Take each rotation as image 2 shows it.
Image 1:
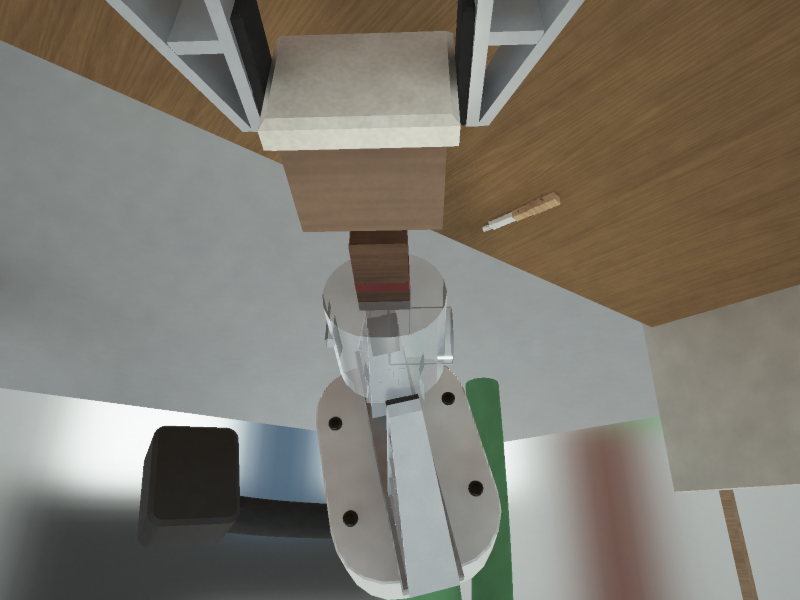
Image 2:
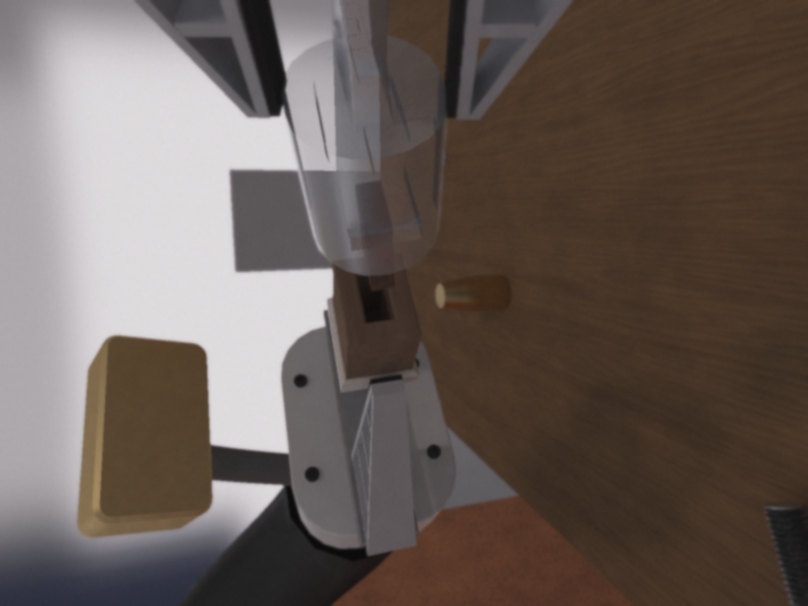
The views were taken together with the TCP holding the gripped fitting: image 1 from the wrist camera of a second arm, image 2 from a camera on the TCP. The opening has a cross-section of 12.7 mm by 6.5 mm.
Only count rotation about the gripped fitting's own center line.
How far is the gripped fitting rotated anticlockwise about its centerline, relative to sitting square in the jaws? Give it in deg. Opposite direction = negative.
13

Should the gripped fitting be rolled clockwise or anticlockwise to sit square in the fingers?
clockwise
